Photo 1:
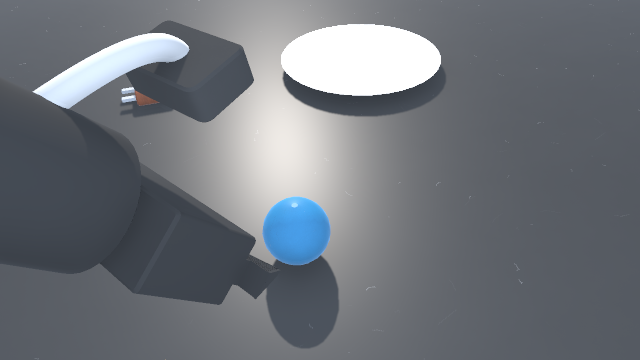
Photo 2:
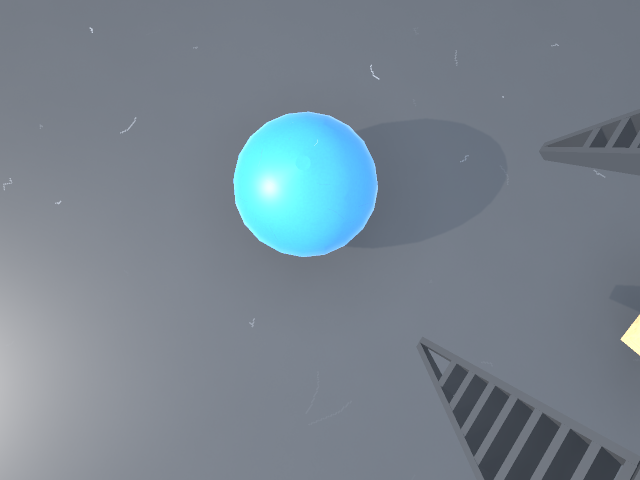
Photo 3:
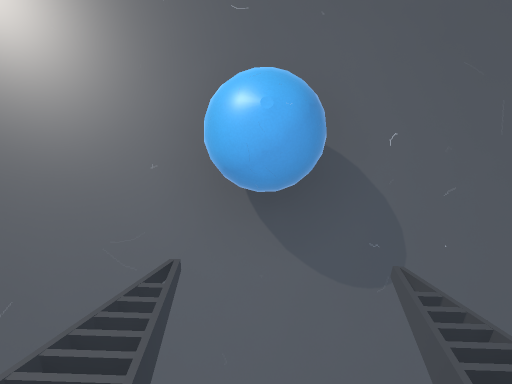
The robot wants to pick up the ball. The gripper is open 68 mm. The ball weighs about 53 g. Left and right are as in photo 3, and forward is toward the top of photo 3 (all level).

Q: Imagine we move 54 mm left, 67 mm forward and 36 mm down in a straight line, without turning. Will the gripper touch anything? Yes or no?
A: Yes
